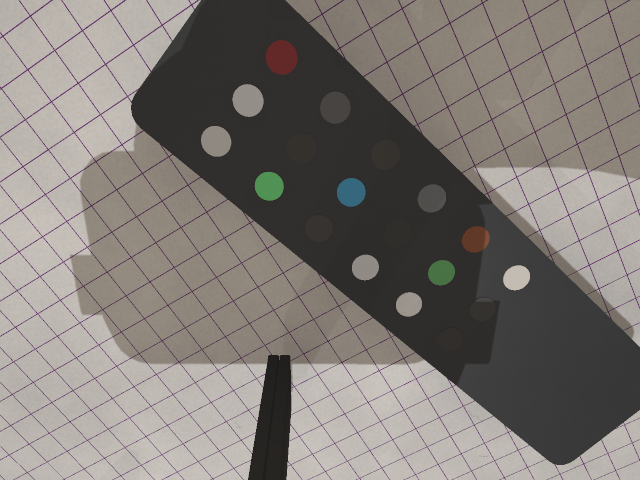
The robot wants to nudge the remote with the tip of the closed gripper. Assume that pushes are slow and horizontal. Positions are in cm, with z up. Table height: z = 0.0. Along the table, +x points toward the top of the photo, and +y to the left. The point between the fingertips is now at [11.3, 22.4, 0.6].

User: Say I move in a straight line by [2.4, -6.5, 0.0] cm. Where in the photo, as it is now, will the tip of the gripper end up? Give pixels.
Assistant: [496, 309]

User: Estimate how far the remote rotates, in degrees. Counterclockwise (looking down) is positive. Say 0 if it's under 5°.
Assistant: 22

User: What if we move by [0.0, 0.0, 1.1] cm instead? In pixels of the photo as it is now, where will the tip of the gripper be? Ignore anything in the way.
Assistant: [277, 405]

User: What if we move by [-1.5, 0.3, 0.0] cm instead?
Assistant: [273, 419]
